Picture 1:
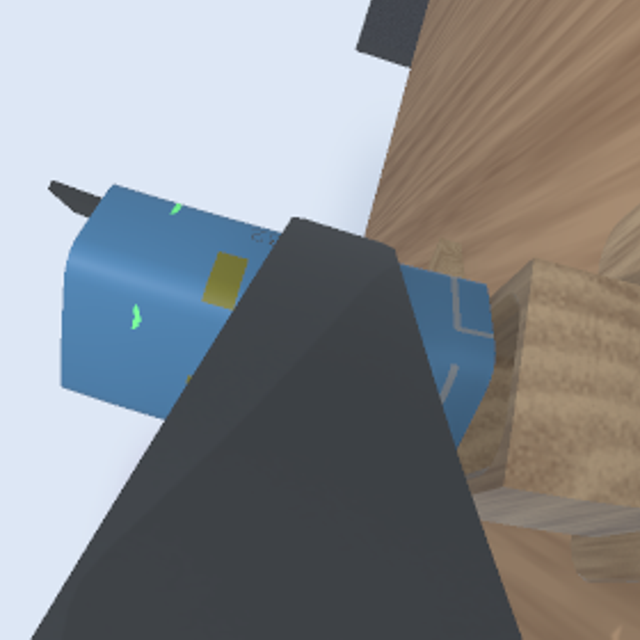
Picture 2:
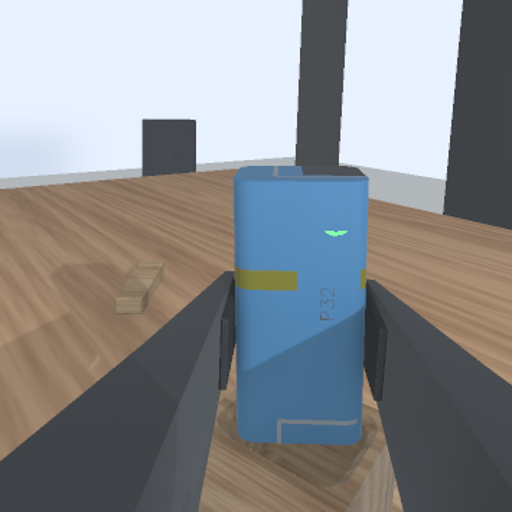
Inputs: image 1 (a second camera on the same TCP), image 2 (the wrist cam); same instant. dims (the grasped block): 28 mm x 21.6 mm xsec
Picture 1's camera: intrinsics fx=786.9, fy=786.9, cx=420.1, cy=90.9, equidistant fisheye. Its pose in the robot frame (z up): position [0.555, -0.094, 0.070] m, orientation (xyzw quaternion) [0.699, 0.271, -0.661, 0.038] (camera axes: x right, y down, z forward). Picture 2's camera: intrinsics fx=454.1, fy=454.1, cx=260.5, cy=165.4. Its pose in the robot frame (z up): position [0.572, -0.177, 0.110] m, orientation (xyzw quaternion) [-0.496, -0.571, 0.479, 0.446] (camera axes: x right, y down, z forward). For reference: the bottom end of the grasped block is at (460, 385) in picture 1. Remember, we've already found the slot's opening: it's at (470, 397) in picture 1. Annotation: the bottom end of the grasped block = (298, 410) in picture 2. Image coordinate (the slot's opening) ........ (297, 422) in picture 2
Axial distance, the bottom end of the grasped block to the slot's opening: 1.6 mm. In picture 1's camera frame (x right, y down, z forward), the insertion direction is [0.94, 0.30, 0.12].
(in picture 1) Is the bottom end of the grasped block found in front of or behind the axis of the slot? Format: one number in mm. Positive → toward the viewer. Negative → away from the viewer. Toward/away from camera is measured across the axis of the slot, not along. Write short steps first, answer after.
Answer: Picture 1: tip at (460, 385), slot at (470, 397)
Picture 2: tip at (298, 410), slot at (297, 422)
Let g be the gap along the axis, d the offset away from picture 1's camera, and s the offset downward in picture 1
s ≈ -1.4 mm
In picture 1 it looks 1.9 mm out along the axis: 0.96 g + 0.29 d = 1.9
In picture 2 it looks 0.0 mm across the axis (right is positive): -0.71 d - 0.71 s = 0.0
Solving: g = 1.6 mm, d = 1.4 mm
Answer: -1.4
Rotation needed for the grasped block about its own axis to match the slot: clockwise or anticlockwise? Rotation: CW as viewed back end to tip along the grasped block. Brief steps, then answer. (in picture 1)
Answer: Across its tip, its midline runs from (432, 443) to (491, 316)
Matched to the slot, that would run from (435, 403) to (490, 362)
So it's rolled about 32° anticlockwise
Answer: clockwise
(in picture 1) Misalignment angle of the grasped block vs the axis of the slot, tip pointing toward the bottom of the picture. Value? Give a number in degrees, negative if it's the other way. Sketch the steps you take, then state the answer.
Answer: Tip at (460, 385)
50 mm back along its center line: (135, 302)
If it were straight, that would be at (137, 291)
The difference has a component of 10.6 px toward the bottom of the picture
At about 6.69 px/mm, that's 10.6 / 6.69 = 1.6 mm
Its back end leans asin(1.6 / 50) = 2° that way, so its tip points toward the top of the picture
Answer: -2
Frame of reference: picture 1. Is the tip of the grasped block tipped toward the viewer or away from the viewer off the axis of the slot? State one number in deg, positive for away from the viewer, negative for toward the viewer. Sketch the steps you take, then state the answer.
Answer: If it were straight, the grasped block would be seen about 74° from end-on
It's seen about 76° from end-on
Its back end leans 76 - 74 = 2° away from the viewer, so its tip points toward the viewer
Answer: -2
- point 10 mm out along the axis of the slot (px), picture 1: (407, 381)
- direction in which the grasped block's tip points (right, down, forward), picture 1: [0.96, 0.27, 0.11]
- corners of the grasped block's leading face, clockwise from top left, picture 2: (243, 381), (350, 383), (364, 446), (235, 441)
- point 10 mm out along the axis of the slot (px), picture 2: (299, 383)
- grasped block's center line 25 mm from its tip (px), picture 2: (298, 312)
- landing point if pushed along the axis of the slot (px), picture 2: (297, 416)
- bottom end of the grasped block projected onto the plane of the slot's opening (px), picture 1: (470, 387)
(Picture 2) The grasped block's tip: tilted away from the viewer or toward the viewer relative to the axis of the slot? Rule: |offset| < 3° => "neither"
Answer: neither
